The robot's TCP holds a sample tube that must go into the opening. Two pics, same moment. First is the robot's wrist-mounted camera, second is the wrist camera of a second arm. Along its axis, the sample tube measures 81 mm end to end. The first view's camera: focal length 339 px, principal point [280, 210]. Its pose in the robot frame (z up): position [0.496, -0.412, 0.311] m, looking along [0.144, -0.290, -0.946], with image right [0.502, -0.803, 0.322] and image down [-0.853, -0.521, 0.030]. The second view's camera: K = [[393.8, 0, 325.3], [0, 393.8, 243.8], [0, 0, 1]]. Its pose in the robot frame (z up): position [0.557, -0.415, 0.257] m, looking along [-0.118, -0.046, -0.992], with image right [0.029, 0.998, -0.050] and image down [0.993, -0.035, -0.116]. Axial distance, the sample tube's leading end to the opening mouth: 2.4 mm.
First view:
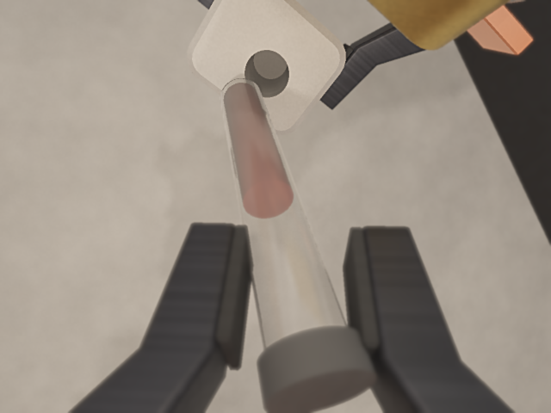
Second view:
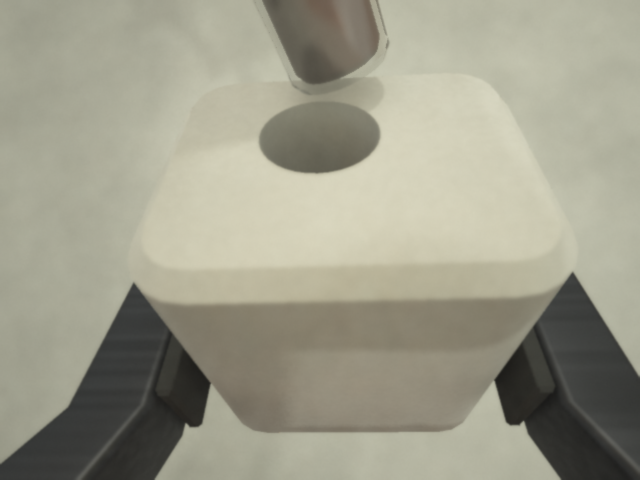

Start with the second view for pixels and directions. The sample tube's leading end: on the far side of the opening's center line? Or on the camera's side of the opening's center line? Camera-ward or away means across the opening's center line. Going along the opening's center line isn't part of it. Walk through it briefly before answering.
Leading end at [341, 68], opening at [319, 133]
Gap along the axis ≈ 2.4 mm
Pushed straight in, it lands at [342, 87]
Its miss has a component of 44.5 px away from the camera
Scale that way ≈ 4.86 px/mm
Offset = 44.5 / 4.86 = 9.2 mm
Final answer: far side
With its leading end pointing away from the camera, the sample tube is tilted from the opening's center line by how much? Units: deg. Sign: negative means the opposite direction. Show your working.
If it were straight, the sample tube would be seen about 64° from end-on
It's seen about 70° from end-on
Its back end leans 70 - 64 = 6° away from the camera, so its leading end points towards the camera
Final answer: -6
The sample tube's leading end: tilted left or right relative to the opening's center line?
right
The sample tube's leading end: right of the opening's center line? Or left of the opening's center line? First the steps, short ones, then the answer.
Leading end at [341, 68], opening at [319, 133]
Gap along the axis ≈ 2.4 mm
Pushed straight in, it lands at [342, 87]
Its miss has a component of 25.0 px right
Scale that way ≈ 8.87 px/mm
Offset = 25.0 / 8.87 = 2.8 mm
Final answer: right
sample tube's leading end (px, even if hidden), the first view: [240, 97]
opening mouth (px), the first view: [266, 74]
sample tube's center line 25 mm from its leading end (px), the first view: [253, 145]
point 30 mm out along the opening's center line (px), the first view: [261, 94]
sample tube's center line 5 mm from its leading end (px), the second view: [325, 24]
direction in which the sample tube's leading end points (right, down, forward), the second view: [0.38, 0.66, 0.65]
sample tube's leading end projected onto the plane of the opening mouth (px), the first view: [241, 95]
